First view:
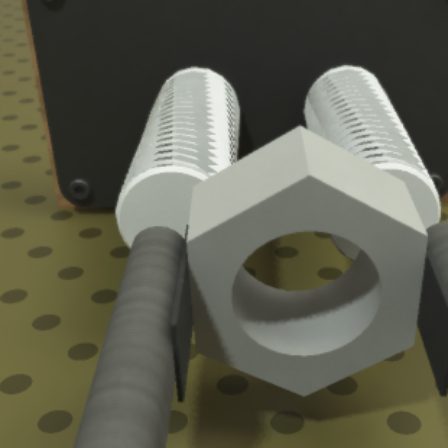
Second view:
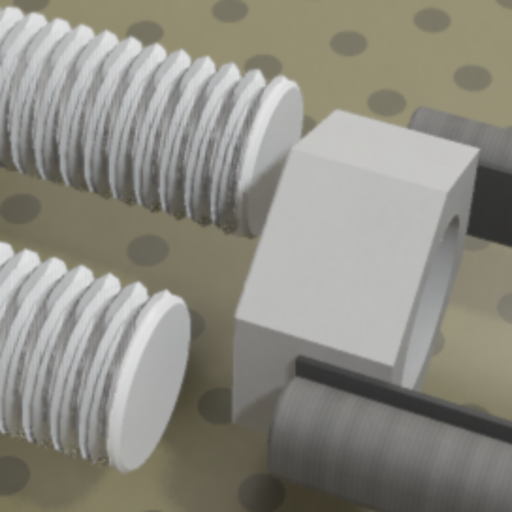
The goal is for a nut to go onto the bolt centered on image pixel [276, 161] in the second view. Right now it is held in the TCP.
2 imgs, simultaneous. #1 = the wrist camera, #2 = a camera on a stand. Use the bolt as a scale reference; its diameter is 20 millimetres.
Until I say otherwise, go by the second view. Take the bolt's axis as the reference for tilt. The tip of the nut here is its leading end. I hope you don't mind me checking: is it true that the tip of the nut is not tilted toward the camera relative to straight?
No
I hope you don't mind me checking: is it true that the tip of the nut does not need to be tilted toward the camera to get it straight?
Yes
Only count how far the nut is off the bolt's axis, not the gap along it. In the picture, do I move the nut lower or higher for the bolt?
Move it higher in the picture.
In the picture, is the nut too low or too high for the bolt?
It's too low in the picture.
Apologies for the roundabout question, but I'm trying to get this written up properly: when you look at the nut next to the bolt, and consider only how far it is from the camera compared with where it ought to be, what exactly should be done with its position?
Move it farther from the camera
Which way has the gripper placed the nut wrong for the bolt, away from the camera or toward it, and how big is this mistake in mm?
Toward the camera, 10 mm.
